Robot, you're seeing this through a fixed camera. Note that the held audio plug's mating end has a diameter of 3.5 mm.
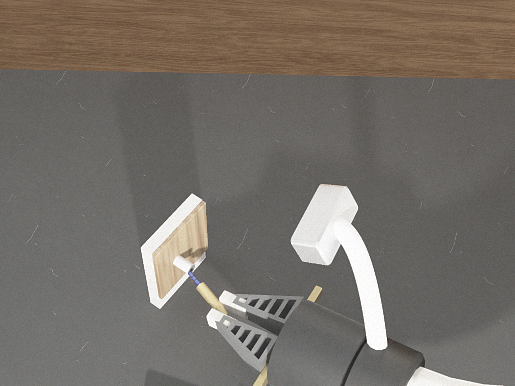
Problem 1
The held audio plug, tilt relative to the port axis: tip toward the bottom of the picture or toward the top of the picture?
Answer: Up
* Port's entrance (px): [191, 269]
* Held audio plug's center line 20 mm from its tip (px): [204, 291]
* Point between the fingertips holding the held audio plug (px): [216, 307]
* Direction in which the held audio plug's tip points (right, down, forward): [-0.63, -0.70, 0.32]

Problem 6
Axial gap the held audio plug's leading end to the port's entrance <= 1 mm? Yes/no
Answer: Yes
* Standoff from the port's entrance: 0.5 mm
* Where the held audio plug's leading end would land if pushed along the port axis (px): [188, 272]
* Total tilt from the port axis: 16°
